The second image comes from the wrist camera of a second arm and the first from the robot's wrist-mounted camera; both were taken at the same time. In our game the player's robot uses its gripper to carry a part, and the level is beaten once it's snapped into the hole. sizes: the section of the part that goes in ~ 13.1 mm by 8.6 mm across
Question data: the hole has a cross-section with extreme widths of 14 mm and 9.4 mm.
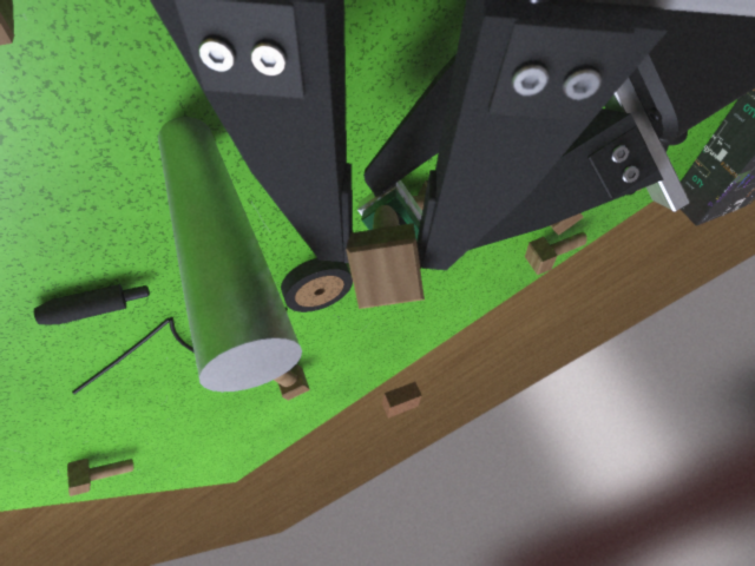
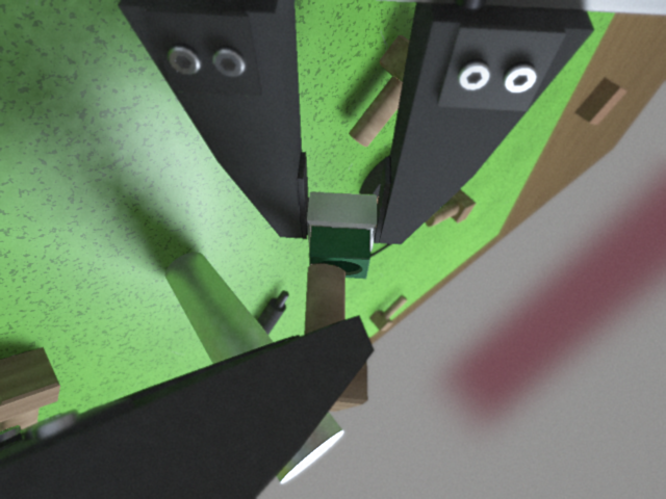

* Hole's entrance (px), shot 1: x=394, y=230
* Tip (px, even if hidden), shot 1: x=386, y=222
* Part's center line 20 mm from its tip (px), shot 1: x=386, y=245
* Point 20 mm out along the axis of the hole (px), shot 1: x=394, y=250
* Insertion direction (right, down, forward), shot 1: [0.03, -0.41, 0.91]
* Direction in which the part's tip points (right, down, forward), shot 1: [0.02, -0.45, 0.89]
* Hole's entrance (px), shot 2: x=338, y=268
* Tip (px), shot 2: x=326, y=269
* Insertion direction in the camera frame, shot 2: [0.06, -0.87, 0.48]
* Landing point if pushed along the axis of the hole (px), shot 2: x=326, y=268
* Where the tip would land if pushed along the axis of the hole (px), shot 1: x=386, y=222

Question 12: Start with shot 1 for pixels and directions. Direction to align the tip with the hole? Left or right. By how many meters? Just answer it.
0.0029 m right

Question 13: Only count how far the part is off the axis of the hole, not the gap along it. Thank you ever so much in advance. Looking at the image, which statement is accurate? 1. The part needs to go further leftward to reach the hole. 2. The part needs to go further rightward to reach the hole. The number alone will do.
2

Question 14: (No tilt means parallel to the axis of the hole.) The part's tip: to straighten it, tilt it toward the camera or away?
Away, by 2.2°.

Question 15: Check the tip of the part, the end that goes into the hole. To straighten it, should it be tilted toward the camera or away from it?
Away from it

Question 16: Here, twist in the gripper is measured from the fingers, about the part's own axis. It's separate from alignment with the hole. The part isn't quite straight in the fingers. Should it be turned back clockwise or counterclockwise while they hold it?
It should be turned back clockwise, 13.7 degrees.

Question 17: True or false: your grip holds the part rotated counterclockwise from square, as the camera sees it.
True

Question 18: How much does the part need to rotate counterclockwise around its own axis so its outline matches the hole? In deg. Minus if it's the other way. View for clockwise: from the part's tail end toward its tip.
26.4

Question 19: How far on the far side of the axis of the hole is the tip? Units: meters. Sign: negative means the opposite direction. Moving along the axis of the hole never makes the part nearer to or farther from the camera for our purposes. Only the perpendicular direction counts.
-0.0027

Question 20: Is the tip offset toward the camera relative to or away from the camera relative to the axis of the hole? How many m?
0.0027 m toward

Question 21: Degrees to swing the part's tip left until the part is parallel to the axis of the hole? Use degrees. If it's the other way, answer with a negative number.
-1.0

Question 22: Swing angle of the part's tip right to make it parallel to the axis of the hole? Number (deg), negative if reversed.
1.0
